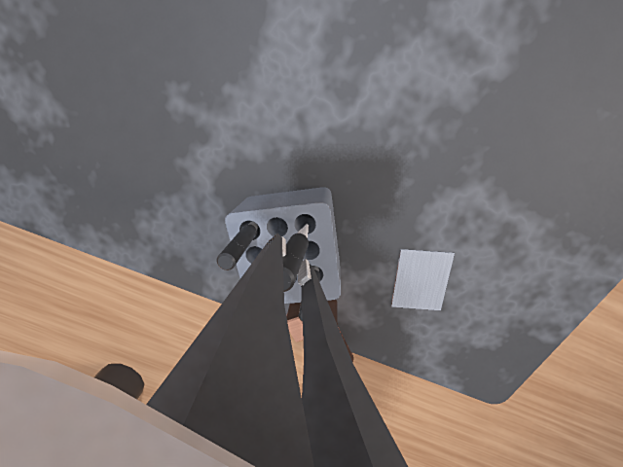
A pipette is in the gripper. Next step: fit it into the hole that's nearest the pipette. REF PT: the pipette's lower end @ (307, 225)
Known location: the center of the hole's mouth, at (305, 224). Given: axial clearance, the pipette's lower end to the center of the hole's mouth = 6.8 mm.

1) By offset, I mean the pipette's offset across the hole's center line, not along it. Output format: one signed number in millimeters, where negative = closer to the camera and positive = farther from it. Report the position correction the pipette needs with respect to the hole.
2.1
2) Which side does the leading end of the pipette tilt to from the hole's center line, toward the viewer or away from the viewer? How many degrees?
5° away
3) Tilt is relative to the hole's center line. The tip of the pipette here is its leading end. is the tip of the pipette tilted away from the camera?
yes
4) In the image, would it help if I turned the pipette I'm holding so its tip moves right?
No
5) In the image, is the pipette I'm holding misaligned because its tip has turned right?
Yes
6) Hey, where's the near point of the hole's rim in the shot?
(307, 214)
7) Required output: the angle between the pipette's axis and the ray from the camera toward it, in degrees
15
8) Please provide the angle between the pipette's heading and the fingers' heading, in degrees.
12
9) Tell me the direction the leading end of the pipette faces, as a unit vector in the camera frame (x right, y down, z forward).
[0.11, -0.27, 0.96]
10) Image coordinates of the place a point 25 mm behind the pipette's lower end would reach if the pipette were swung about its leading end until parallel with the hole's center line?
(302, 241)
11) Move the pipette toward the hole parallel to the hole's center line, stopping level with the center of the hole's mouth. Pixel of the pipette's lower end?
(308, 221)
